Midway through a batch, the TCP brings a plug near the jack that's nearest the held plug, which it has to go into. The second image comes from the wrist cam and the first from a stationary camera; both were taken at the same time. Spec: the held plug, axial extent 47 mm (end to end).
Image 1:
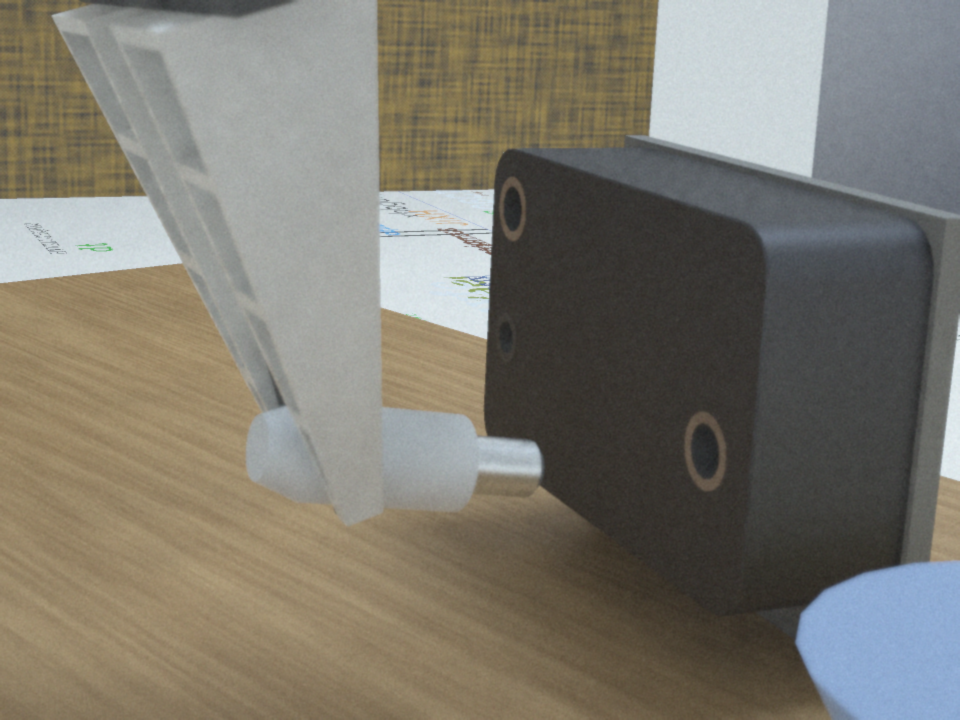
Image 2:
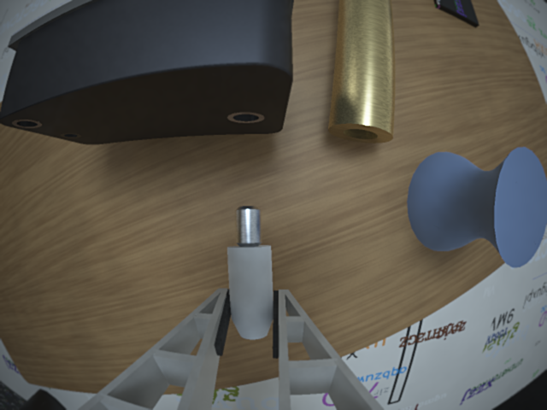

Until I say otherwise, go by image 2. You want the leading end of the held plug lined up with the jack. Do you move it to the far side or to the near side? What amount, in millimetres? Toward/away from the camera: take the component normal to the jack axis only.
0 mm
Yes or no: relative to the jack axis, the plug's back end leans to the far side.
no
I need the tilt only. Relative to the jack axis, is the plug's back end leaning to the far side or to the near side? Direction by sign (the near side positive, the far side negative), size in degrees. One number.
+10
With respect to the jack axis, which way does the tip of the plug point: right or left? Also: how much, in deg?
1° left
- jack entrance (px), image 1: [705, 451]
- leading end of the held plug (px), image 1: [534, 469]
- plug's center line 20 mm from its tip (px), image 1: [421, 460]
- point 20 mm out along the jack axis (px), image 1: [599, 460]
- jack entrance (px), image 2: [245, 117]
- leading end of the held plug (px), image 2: [247, 206]
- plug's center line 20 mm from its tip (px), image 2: [249, 263]
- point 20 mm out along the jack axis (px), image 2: [245, 172]
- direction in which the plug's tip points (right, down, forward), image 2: [-0.04, -0.99, 0.12]
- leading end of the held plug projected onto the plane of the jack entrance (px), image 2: [248, 117]
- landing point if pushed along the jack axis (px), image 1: [707, 453]
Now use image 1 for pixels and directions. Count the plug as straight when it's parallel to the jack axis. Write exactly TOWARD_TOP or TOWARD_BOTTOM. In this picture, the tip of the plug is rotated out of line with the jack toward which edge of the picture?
TOWARD_BOTTOM
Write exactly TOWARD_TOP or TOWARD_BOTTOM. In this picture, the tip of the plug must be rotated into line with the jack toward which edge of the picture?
TOWARD_TOP
